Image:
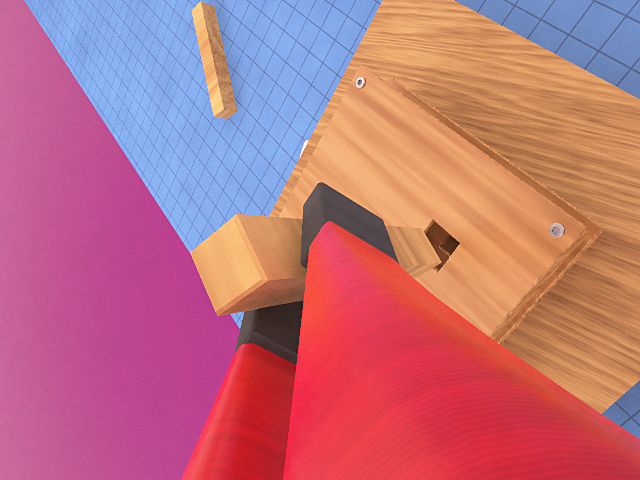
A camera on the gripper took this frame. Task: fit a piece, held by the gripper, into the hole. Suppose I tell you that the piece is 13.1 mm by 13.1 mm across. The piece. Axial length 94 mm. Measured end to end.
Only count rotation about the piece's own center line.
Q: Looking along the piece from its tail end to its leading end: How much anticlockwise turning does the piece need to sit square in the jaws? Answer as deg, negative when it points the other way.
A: 19
